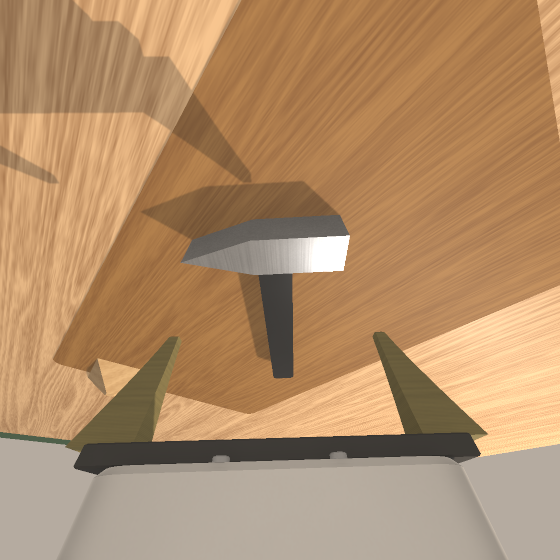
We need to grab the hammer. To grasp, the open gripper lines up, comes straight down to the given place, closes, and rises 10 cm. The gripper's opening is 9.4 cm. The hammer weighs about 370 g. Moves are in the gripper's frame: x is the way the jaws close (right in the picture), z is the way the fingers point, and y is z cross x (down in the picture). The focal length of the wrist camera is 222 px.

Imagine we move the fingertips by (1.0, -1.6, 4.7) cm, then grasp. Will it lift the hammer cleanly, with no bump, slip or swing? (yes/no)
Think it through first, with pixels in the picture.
Open fingertips: (213, 254) and (371, 251)
Their height above the table: 1.7 cm
Way in: a finger hits the hammer at (210, 258).
Answer: no

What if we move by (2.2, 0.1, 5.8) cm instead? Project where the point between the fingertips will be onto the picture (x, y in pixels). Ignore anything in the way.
(308, 263)

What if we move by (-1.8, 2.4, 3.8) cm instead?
(250, 309)

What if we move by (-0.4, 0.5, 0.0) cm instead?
(270, 342)
